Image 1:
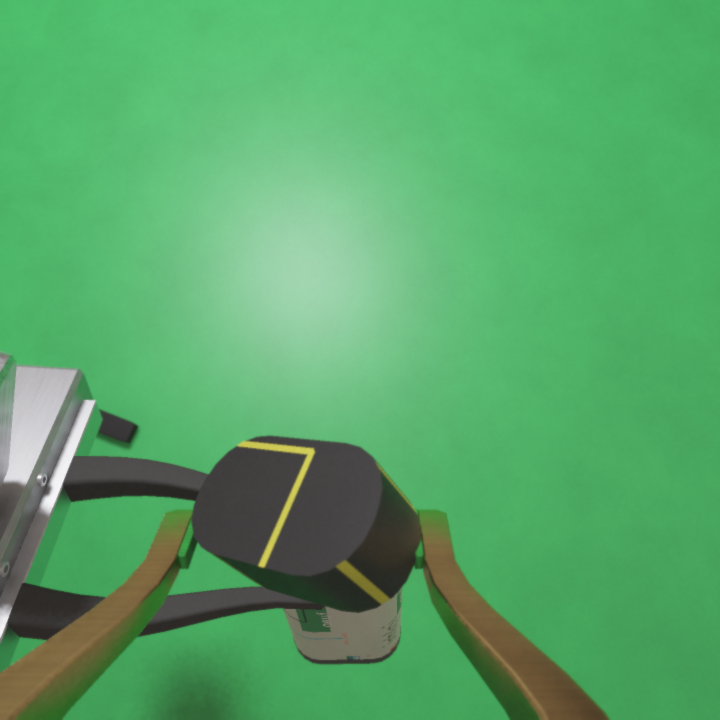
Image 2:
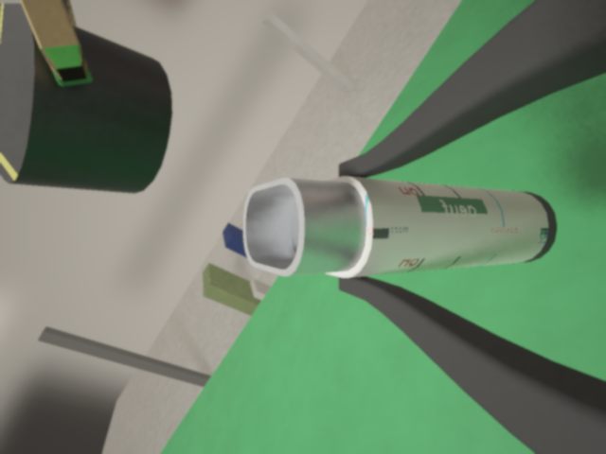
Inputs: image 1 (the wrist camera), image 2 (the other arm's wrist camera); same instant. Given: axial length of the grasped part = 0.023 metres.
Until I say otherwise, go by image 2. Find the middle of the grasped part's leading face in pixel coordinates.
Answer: (119, 117)
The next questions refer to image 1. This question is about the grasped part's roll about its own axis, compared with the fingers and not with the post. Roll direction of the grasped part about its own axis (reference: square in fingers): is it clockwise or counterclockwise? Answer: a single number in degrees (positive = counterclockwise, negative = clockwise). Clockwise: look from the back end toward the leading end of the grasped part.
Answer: -22
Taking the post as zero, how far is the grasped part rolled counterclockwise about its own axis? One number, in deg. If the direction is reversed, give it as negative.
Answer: -23
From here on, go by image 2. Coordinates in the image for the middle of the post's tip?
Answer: (267, 226)
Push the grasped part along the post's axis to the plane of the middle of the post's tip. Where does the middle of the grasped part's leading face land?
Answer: (263, 137)
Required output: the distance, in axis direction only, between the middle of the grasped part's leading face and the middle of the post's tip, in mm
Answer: 40.2
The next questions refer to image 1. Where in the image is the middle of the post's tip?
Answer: (329, 514)
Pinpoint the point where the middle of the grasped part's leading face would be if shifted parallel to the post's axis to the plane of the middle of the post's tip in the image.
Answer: (337, 597)
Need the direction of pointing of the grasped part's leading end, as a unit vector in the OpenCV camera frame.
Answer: [0.43, 0.62, 0.66]
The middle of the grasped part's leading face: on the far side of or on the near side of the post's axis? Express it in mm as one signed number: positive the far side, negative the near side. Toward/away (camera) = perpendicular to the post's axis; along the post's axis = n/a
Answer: -28.7
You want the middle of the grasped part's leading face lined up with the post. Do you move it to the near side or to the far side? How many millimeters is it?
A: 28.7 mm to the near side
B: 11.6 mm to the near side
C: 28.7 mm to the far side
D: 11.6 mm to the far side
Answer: C
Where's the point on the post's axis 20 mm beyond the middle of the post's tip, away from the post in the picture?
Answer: (325, 484)
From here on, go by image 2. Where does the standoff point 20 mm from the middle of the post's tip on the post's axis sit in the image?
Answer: (201, 226)
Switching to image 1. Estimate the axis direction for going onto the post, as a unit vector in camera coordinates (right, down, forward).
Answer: [0.04, 0.69, 0.73]
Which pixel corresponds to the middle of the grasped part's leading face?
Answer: (327, 538)
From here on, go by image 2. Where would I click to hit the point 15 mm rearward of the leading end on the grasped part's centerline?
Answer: (49, 100)
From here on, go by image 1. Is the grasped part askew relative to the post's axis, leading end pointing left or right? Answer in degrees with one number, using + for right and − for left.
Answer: 23
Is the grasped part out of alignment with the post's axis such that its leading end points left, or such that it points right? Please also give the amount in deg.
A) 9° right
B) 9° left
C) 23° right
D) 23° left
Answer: C
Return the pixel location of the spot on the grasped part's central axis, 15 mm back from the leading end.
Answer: (298, 513)
